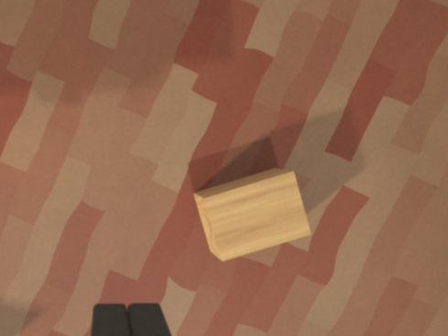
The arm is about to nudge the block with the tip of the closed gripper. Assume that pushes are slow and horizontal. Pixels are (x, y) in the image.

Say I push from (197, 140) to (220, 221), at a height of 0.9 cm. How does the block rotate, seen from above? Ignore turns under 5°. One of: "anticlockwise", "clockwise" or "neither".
anticlockwise
